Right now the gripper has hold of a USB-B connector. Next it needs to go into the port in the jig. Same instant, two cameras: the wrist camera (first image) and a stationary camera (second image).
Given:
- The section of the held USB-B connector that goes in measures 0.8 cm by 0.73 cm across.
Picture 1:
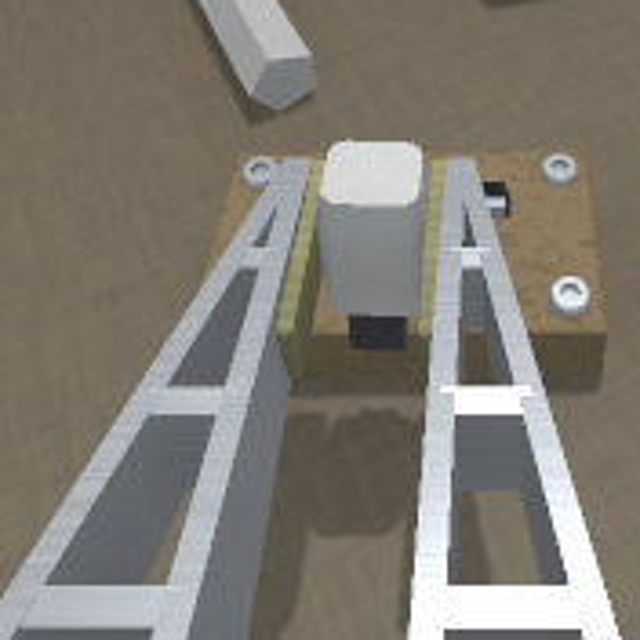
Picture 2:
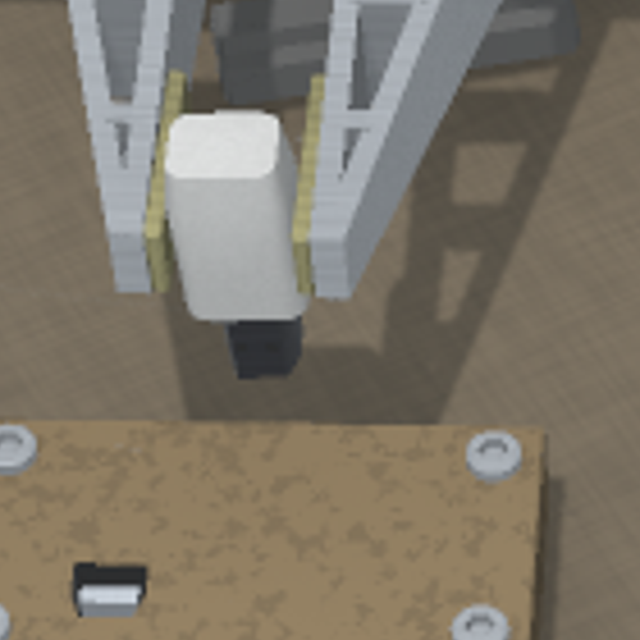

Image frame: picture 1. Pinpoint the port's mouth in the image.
(487, 199)
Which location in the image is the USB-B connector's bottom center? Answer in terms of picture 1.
(381, 327)
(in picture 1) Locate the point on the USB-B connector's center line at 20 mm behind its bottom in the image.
(376, 246)
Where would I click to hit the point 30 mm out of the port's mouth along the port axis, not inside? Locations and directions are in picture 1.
(486, 80)
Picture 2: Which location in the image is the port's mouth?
(108, 590)
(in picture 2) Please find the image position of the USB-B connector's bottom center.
(266, 355)
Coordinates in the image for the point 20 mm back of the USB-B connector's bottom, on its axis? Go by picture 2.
(242, 239)
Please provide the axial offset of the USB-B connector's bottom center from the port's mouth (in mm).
7.5
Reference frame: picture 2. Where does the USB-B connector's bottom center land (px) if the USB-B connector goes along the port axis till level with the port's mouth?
(272, 397)
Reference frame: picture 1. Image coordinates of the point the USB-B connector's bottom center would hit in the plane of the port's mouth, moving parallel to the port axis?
(385, 354)
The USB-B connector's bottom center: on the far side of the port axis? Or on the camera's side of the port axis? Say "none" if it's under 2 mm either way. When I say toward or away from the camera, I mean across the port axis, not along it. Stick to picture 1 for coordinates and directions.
camera's side
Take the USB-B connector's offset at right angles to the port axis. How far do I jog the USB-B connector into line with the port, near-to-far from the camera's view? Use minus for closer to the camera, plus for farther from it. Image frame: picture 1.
+26.9 mm
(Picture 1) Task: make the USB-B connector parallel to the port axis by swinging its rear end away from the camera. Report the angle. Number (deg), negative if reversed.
1
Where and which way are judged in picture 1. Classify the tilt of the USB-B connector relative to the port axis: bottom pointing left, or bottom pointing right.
left
